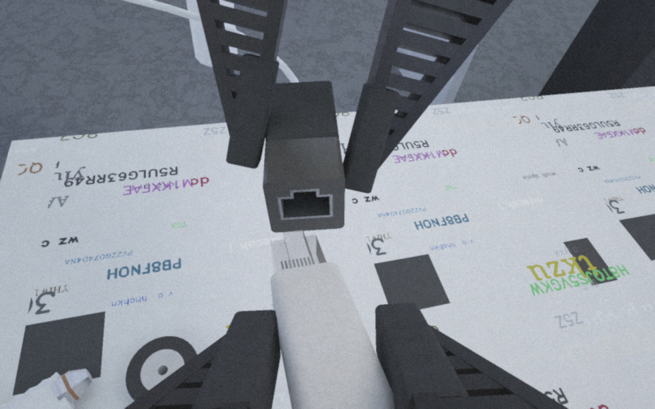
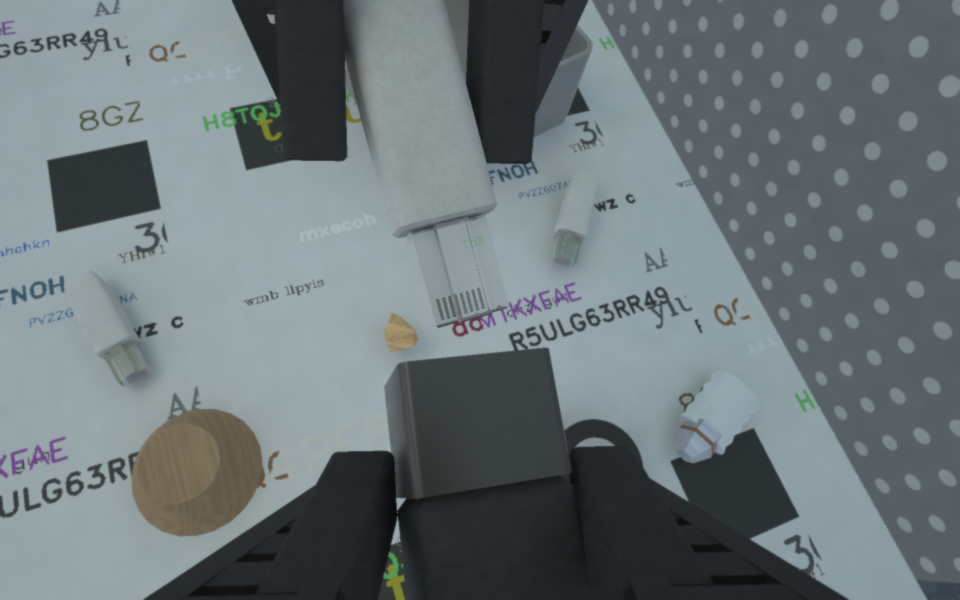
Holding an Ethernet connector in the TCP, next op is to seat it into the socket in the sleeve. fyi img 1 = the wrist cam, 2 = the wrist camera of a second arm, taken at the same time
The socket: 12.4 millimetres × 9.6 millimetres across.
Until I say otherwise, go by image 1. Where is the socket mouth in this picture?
[306, 207]
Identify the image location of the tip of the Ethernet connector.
[293, 247]
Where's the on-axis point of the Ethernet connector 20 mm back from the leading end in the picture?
[310, 303]
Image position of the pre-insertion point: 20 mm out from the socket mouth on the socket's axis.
[308, 272]
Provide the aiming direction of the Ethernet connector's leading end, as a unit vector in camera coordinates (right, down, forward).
[-0.25, -0.50, 0.83]
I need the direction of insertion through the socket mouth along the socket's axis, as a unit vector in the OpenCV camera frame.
[-0.07, -0.74, 0.67]
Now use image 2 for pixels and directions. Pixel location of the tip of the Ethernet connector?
[468, 317]
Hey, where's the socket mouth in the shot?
[461, 369]
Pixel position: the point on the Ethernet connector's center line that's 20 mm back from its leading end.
[435, 192]
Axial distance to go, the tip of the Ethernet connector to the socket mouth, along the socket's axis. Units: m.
0.0088 m
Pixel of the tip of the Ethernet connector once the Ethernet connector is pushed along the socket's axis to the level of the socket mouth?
[477, 373]
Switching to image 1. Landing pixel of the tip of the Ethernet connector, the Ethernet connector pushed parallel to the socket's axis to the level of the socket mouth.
[293, 221]
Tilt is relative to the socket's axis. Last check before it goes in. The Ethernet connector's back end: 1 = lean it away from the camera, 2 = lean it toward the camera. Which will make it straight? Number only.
1
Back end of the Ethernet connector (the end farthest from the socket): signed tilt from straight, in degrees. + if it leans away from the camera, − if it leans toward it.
-17°
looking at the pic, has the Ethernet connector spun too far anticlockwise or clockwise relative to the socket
clockwise
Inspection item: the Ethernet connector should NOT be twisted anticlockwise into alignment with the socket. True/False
False
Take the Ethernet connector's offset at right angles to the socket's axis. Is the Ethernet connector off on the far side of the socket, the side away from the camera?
Yes
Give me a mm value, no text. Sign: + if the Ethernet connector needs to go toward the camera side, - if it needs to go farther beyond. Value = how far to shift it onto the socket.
5.6
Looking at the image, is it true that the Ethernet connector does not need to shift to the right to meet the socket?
No
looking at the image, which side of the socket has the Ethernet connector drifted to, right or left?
left
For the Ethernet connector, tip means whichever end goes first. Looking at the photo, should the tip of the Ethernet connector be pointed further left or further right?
It should be pointed further right.
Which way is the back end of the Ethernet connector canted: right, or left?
It's canted right.
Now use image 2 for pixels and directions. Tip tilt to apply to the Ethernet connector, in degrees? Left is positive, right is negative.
+7°
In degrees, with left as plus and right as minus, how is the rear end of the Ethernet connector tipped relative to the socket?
+7°
